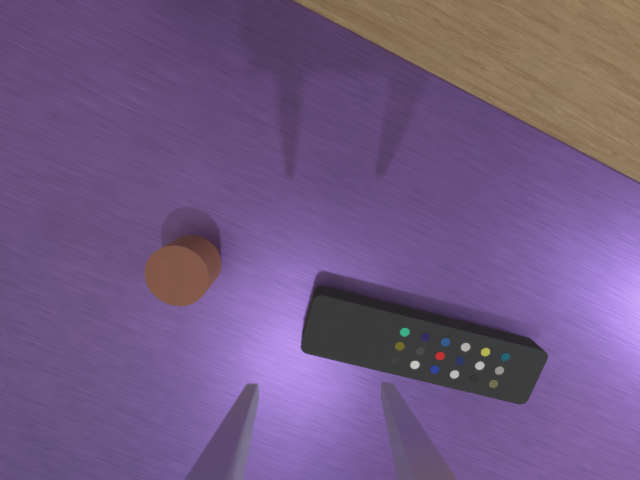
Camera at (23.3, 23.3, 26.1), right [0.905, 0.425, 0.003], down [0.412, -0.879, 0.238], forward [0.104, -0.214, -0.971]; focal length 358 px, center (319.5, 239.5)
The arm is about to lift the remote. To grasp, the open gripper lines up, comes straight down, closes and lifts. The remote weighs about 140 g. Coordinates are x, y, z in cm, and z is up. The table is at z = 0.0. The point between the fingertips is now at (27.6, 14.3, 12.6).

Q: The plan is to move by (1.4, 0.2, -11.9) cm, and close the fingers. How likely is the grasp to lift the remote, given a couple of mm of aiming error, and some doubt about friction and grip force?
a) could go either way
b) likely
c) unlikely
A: c

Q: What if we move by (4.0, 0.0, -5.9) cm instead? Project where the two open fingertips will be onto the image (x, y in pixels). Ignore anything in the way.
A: (334, 351) and (422, 350)

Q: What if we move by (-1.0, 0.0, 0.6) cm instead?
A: (233, 390) and (361, 390)

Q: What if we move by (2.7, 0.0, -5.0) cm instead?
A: (316, 351) and (407, 350)

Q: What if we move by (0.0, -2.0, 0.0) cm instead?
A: (241, 425) and (360, 424)

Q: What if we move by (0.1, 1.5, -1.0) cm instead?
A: (277, 351) and (394, 350)

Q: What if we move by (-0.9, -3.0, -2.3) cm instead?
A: (227, 400) and (331, 400)

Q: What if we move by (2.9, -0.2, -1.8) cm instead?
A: (318, 390) and (425, 389)

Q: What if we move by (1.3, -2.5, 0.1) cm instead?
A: (264, 445) and (381, 445)
